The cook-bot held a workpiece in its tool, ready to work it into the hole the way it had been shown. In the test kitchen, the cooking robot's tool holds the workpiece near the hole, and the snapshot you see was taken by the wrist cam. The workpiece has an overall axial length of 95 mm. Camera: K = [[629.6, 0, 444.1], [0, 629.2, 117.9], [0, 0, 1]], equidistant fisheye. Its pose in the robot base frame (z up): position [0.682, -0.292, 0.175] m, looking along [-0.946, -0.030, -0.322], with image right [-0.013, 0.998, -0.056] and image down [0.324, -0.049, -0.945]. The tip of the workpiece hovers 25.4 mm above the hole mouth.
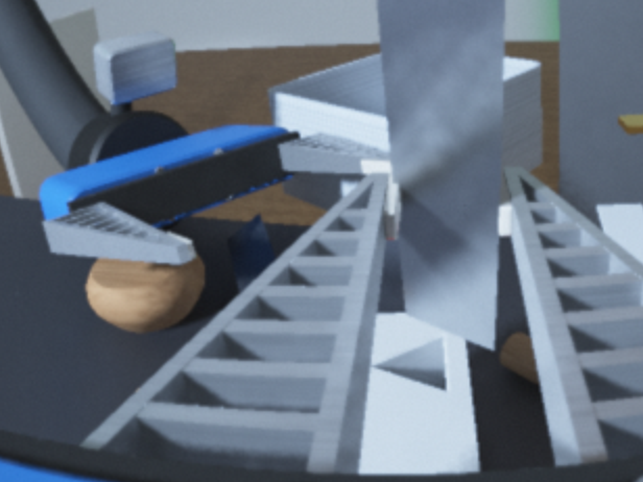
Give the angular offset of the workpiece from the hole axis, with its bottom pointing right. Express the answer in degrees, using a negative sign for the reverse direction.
-1

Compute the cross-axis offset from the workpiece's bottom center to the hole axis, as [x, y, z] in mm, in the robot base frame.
[-11.4, -13.0, 0.0]

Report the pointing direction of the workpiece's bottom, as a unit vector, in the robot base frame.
[-0.23, -0.03, -0.97]

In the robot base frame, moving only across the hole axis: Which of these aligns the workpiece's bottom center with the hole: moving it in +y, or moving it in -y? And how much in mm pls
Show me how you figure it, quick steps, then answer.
Move right ≈ -12.2 mm, along [-0.07, 1.00, 0.00]
Move away from the camera ≈ 12.2 mm, along [-1.00, -0.07, 0.00]
y: -12.2 × 1.0 + 12.2 × -0.07 = -13.1 mm
Final answer: -y, 13.1 mm

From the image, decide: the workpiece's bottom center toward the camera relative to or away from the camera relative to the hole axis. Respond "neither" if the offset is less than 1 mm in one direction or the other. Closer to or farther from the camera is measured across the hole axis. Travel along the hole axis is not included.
toward

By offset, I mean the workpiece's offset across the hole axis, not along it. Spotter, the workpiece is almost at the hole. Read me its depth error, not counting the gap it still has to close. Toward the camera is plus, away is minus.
+12.2 mm

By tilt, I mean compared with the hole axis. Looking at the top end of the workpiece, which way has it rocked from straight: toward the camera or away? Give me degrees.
Toward the camera, 14°

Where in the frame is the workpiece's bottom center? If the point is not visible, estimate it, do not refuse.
(462, 314)

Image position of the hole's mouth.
(420, 362)

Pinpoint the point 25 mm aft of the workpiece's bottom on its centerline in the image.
(461, 243)

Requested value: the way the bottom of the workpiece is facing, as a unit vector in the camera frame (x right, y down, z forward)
[0.03, 0.84, 0.54]

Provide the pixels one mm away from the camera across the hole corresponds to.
2.2

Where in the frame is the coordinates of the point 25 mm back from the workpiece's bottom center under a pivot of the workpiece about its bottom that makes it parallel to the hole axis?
(457, 228)

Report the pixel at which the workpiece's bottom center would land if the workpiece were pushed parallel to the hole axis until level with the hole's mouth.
(466, 387)
